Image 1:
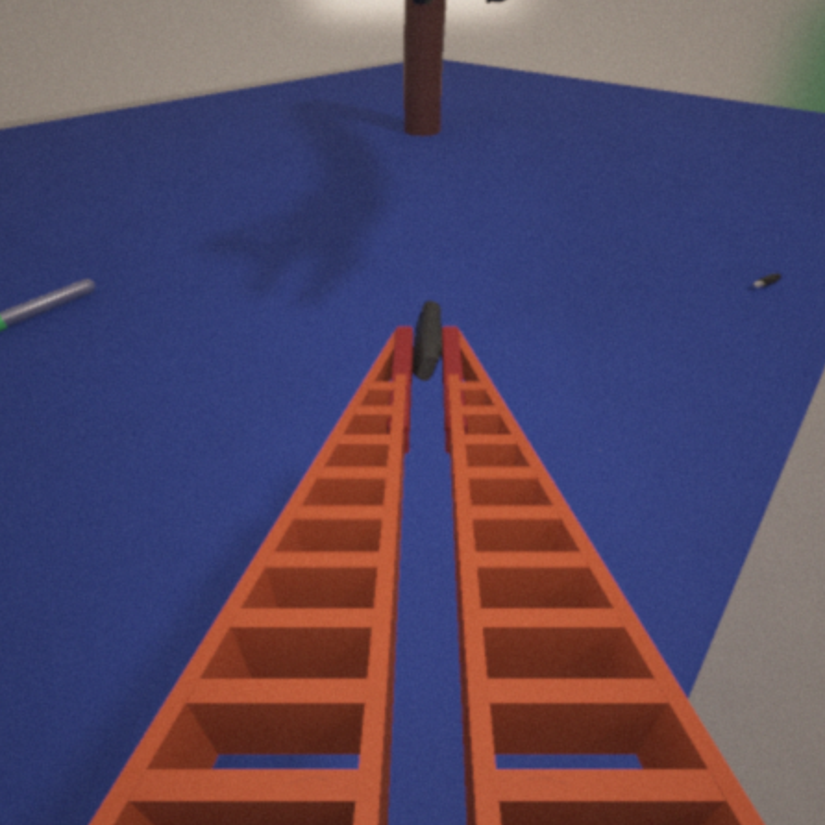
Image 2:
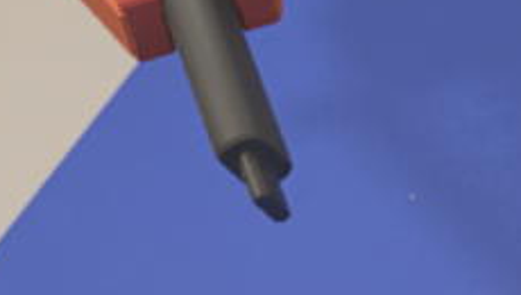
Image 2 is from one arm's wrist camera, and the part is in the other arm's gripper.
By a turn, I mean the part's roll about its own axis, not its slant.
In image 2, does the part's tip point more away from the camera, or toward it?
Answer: Toward

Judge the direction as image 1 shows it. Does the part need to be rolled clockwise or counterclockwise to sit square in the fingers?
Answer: Counterclockwise

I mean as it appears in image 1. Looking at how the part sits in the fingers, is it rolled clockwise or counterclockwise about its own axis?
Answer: Clockwise

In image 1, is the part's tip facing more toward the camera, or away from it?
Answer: Away

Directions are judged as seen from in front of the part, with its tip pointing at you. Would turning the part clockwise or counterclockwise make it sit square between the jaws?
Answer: Clockwise
